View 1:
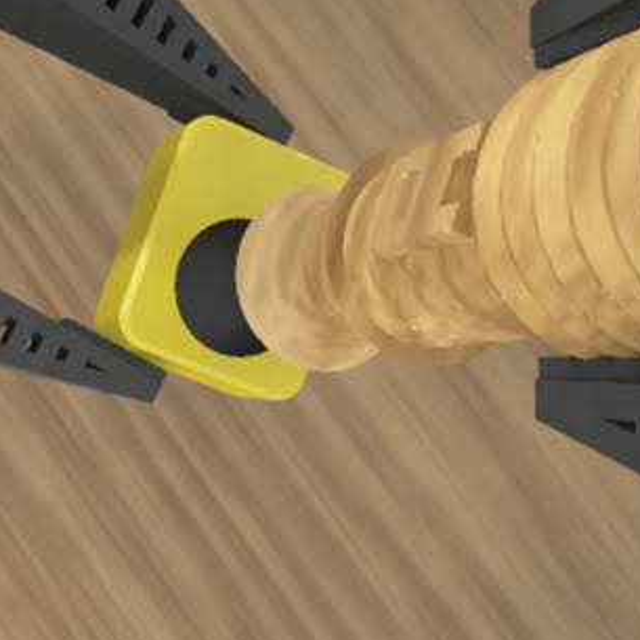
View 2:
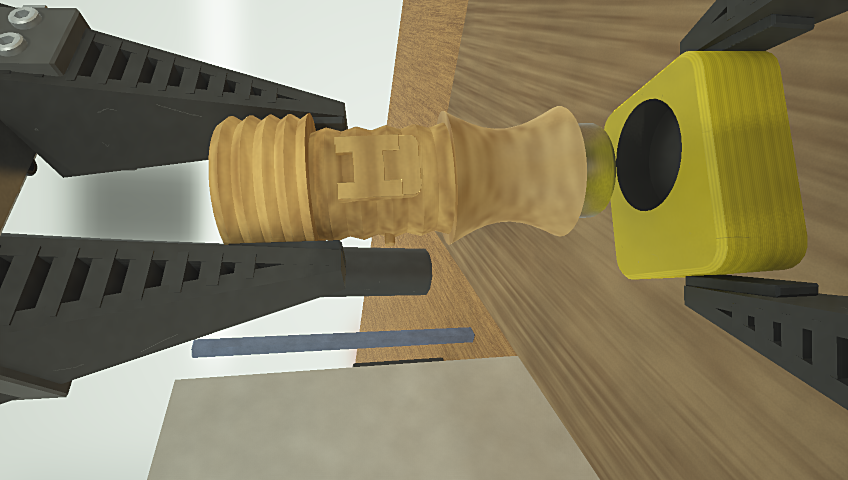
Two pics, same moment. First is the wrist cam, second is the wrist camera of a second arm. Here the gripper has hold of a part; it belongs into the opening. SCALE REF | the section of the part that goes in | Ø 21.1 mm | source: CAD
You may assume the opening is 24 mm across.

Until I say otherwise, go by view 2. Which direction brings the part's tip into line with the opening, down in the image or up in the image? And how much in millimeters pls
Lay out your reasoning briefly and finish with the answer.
Tip at (591, 170), opening at (644, 156)
Gap along the axis ≈ 10.1 mm
Pushed straight in, it lands at (634, 169)
Its miss has a component of 13.4 px down in the image
Scale that way ≈ 4.55 px/mm
Offset = 13.4 / 4.55 = 2.9 mm
=> up, 2.9 mm

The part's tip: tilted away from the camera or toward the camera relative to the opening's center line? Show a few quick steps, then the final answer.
If it were straight, the part would be seen about 64° from end-on
It's seen about 62° from end-on
Its rear end leans 64 - 62 = 2° toward the camera, so its tip points away from the camera
=> away

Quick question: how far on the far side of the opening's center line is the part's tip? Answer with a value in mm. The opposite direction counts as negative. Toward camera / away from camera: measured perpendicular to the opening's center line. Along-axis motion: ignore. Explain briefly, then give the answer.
View 2: tip at (591, 170), opening at (644, 156)
View 1: tip at (296, 284), opening at (240, 287)
Let g be the gap along the axis, d the offset away from view 2's camera, and s the offset downward in view 2
s ≈ 3.0 mm
In view 2 it looks 10.6 mm out along the axis: 0.85 g + 0.52 d - 0.01 s = 10.6
In view 1 it looks 0.7 mm across the axis (down is positive): 0.72 d - 0.69 s = 0.7
Solving: g = 10.2 mm, d = 3.8 mm
=> +3.8

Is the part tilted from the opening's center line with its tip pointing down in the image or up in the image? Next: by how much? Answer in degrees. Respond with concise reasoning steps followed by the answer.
Tip at (591, 170)
50 mm back along its center line: (369, 183)
If it were straight, that would be at (369, 175)
The difference has a component of 8.3 px down in the image
At about 4.7 px/mm, that's 8.3 / 4.7 = 1.8 mm
Its rear end leans asin(1.8 / 50) = 2° that way, so its tip points up in the image
=> up, 2°
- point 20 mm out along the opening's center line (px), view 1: (299, 279)
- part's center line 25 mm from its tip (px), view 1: (388, 262)
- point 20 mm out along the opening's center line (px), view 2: (556, 157)
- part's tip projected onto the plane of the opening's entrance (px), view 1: (266, 288)
